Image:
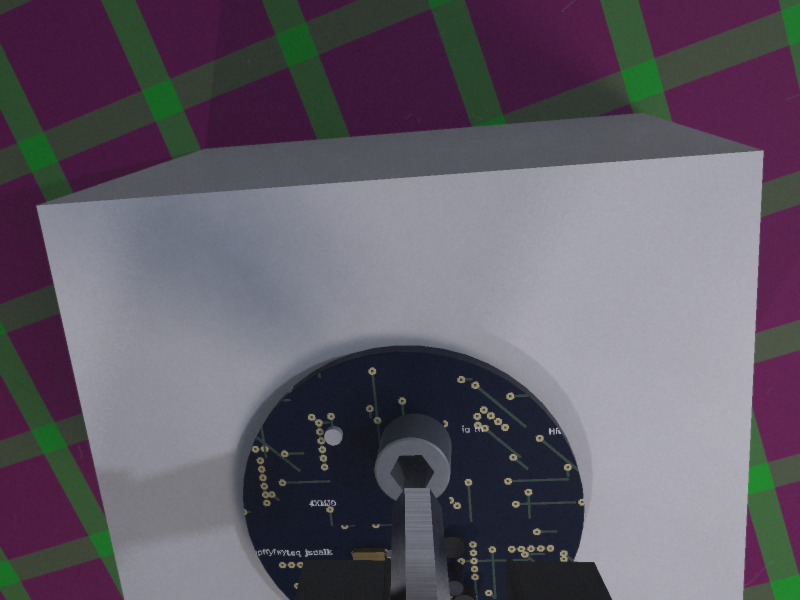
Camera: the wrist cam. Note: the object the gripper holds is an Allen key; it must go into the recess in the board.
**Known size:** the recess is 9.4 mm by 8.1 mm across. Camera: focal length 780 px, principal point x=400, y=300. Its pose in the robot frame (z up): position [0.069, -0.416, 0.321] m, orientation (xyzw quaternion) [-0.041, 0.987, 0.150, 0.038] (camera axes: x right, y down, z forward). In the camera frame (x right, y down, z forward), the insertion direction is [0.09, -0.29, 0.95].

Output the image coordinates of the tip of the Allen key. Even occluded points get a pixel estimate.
x=416, y=505
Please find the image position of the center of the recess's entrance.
x=412, y=472
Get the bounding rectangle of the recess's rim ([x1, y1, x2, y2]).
[391, 455, 433, 490]
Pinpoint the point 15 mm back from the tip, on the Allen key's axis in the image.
x=418, y=555
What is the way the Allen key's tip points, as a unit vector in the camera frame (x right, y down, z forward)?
[0.00, -0.31, 0.95]
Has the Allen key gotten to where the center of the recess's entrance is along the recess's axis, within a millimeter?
no
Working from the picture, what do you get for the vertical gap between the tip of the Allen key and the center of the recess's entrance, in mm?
20.1
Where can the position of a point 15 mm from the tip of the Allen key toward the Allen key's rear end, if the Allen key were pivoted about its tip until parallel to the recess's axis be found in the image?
x=410, y=554
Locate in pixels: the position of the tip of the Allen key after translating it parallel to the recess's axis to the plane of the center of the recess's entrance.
x=423, y=452
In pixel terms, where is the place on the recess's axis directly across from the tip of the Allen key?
x=404, y=527
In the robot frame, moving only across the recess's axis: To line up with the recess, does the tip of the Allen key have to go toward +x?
yes
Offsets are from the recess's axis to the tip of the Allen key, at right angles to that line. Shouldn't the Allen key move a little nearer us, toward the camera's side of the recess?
No
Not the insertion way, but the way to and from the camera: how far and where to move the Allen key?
5.1 mm farther from the camera
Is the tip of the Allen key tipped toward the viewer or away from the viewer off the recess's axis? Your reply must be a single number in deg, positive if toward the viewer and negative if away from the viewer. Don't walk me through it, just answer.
0
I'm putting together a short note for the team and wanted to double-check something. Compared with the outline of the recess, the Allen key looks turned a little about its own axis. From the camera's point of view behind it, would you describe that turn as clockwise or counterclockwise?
Clockwise
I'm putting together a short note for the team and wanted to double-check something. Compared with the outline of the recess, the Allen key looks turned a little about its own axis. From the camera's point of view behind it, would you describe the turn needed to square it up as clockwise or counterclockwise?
Counterclockwise
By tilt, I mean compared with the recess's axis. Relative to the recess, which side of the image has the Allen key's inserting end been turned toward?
Left
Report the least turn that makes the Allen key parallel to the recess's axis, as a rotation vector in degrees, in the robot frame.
[0, 5, 0]
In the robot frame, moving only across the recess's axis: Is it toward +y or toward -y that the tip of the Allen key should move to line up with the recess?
+y
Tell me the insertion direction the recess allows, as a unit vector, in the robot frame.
[0.00, 0.00, -1.00]
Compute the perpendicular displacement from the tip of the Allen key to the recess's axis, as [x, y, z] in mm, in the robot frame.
[1.9, 5.0, 0.0]
